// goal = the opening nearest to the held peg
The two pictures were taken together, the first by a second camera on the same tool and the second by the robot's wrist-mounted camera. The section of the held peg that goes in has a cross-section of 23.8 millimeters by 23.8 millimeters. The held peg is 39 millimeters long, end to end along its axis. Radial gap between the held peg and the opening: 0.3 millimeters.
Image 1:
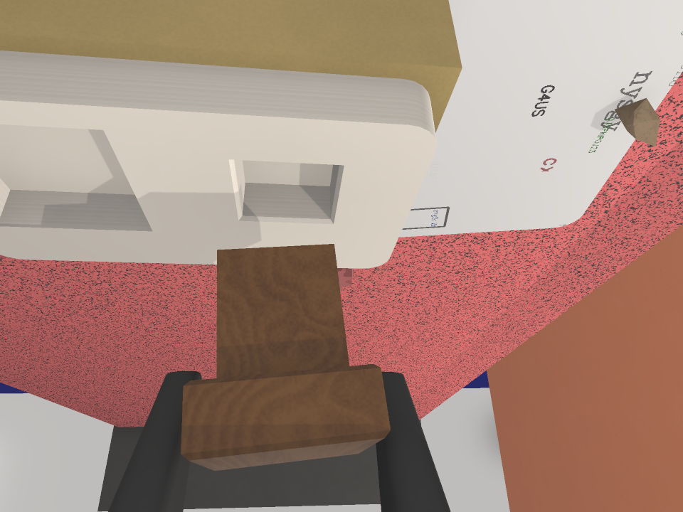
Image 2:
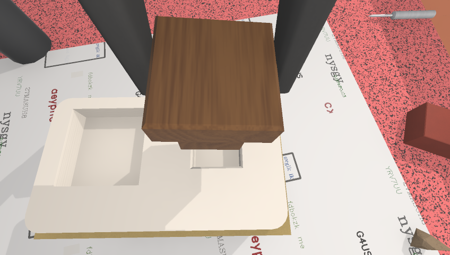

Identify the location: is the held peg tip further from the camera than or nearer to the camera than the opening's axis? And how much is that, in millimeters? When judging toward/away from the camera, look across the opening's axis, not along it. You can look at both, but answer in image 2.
further, 2.8 mm
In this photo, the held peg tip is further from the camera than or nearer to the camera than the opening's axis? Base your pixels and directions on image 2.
further
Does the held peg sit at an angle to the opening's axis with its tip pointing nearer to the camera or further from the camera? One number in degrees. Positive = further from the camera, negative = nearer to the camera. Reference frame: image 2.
1
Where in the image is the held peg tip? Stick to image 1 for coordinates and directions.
[277, 271]
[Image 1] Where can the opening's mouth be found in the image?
[286, 195]
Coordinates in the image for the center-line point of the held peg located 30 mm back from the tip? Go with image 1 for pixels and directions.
[285, 407]
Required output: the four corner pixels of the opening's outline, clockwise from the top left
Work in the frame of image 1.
[233, 162], [339, 167], [330, 222], [242, 218]
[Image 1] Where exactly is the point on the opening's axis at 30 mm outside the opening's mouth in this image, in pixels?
[282, 305]
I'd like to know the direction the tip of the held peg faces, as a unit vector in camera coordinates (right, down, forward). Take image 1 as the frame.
[-0.12, -0.89, 0.44]
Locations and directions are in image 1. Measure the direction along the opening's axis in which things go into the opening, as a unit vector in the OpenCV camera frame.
[-0.02, -0.89, 0.46]
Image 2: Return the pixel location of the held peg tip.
[210, 122]
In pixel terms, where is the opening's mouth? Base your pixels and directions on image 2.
[216, 142]
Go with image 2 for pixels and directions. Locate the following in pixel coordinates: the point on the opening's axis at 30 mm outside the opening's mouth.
[213, 121]
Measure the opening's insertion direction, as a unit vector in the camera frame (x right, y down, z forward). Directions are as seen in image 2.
[0.00, 0.34, 0.94]
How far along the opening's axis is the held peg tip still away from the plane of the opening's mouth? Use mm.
22.8 mm
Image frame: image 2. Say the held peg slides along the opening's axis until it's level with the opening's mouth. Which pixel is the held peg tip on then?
[213, 138]
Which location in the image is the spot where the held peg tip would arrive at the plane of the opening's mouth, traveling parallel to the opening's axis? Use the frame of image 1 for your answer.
[281, 189]
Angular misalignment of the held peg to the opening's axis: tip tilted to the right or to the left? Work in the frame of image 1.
left
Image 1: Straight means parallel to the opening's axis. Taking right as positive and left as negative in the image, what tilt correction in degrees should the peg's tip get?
5°
